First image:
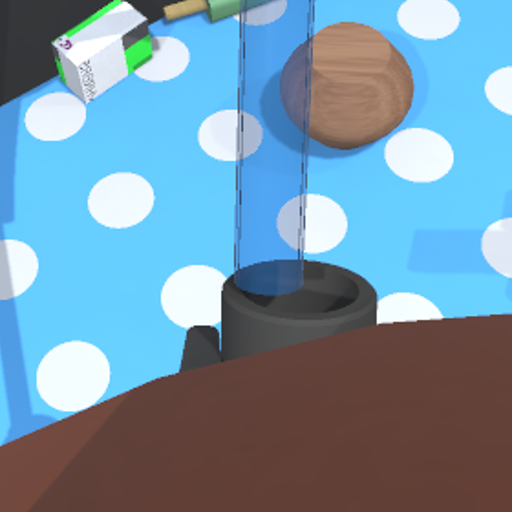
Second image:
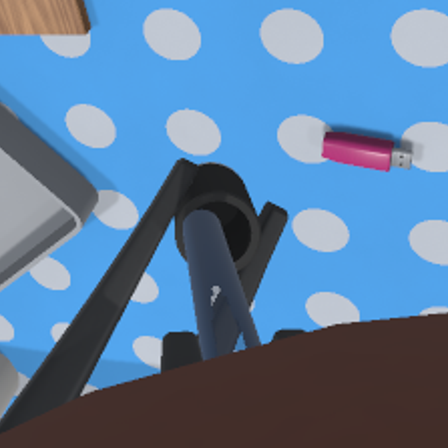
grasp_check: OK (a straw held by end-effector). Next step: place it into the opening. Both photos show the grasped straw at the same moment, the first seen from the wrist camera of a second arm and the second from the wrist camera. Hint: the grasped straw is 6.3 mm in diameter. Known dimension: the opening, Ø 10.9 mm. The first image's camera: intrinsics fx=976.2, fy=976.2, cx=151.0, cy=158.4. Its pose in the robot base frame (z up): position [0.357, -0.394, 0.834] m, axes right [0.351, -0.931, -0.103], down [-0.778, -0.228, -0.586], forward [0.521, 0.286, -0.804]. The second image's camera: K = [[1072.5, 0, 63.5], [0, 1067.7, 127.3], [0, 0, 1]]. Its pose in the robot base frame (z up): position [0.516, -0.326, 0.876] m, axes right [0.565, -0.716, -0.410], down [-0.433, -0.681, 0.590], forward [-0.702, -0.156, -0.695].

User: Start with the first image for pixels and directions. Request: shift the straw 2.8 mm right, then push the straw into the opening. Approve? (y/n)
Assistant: Yes. It's already straight, so go ahead.
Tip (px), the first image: (267, 281)
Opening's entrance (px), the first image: (298, 287)
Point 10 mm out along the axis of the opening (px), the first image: (302, 184)
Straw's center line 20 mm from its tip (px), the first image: (275, 65)
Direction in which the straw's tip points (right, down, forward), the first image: [0.00, 0.96, 0.27]
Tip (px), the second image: (201, 228)
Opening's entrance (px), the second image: (218, 233)
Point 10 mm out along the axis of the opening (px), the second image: (220, 247)
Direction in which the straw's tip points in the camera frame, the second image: [0.08, -0.10, 0.99]
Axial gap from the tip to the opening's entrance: 0.7 mm
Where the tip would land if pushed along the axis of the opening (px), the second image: (201, 227)
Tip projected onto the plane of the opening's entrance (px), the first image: (267, 288)

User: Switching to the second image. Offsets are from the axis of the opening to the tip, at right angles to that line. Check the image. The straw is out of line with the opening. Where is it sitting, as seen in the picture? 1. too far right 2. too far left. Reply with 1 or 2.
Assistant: 2

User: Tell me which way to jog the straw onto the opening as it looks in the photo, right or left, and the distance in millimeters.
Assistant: Right, 2.7 millimeters
